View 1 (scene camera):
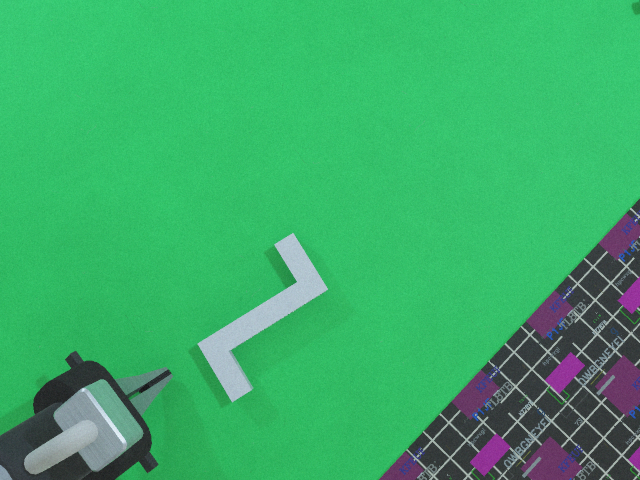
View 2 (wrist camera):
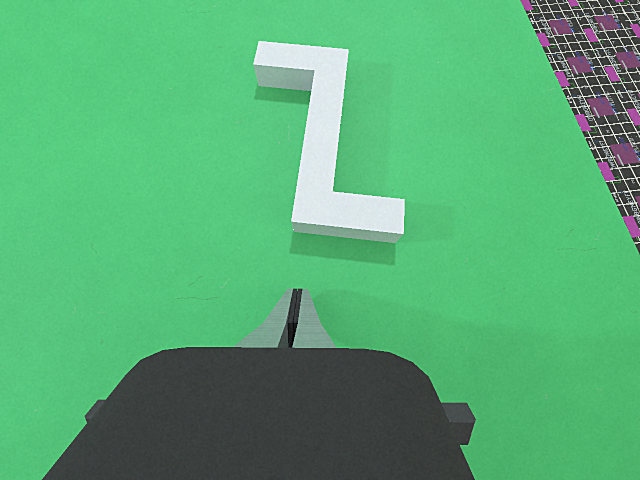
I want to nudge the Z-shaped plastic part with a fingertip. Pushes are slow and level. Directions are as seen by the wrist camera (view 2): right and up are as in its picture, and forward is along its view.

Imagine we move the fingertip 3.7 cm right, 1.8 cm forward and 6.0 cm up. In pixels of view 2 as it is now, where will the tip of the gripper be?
(368, 184)

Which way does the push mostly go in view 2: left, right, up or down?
up

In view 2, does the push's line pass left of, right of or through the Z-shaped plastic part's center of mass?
Right of it

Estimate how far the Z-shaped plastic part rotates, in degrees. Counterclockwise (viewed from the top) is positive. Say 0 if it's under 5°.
17

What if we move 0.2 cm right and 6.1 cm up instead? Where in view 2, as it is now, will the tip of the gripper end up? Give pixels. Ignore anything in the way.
(302, 175)

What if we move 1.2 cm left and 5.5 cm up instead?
(273, 189)
